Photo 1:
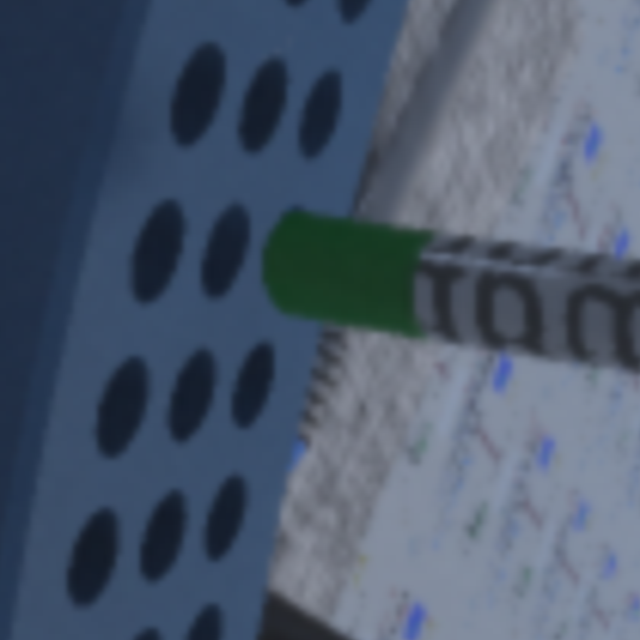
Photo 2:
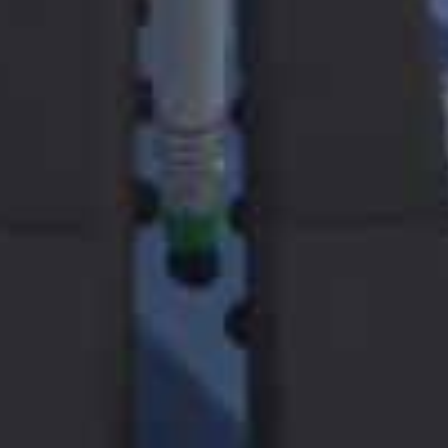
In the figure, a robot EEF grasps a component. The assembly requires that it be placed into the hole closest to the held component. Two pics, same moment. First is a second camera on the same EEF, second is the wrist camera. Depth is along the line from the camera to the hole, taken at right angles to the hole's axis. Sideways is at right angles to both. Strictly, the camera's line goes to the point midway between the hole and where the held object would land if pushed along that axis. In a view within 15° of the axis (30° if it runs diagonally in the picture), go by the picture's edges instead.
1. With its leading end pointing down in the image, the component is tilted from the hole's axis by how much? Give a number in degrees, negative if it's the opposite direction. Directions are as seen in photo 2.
1
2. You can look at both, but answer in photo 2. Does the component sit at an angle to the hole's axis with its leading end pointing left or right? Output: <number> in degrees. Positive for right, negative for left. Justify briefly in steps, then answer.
Leading end at (189, 227)
50 mm back along its center line: (188, 66)
If it were straight, that would be at (314, 68)
The difference has a component of 119.8 px left
At about 8.4 px/mm, that's 119.8 / 8.4 = 14.3 mm
Its tail end leans asin(14.3 / 50) = 17° that way, so its leading end points right
So: 17
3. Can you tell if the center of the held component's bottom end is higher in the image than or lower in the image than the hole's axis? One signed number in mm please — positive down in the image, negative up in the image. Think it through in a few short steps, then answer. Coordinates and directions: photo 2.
Leading end at (189, 227), hole at (193, 263)
Gap along the axis ≈ 12.0 mm
Pushed straight in, it lands at (166, 256)
Its miss has a component of 6.3 px up in the image
Scale that way ≈ 6.03 px/mm
Offset = 6.3 / 6.03 = 1.0 mm
So: -1.0
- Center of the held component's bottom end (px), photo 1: (284, 261)
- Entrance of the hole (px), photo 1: (157, 252)
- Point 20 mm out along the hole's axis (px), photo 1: (377, 338)
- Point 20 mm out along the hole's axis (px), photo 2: (235, 214)
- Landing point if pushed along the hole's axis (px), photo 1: (154, 210)
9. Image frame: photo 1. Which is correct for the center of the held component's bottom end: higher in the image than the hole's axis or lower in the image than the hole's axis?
Higher
